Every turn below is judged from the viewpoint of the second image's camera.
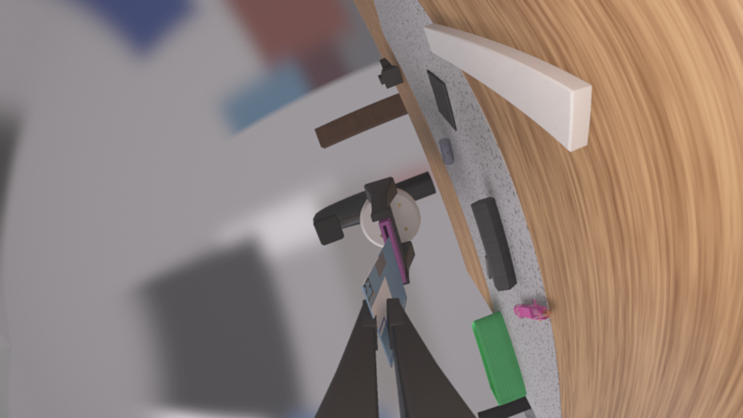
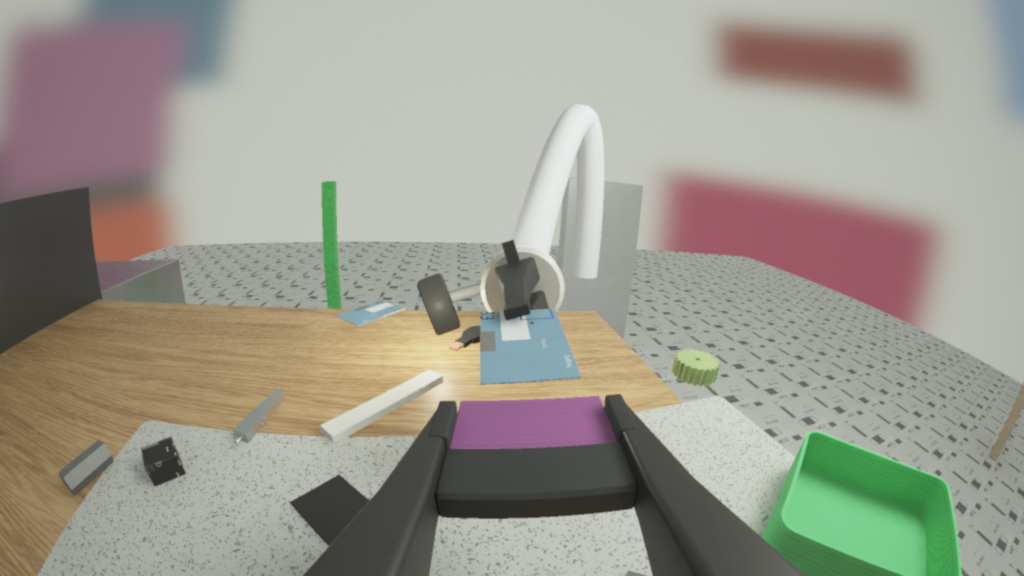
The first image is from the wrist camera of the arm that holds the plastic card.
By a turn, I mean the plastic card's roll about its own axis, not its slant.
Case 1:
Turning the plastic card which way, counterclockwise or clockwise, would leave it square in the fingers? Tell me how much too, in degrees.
15° counterclockwise
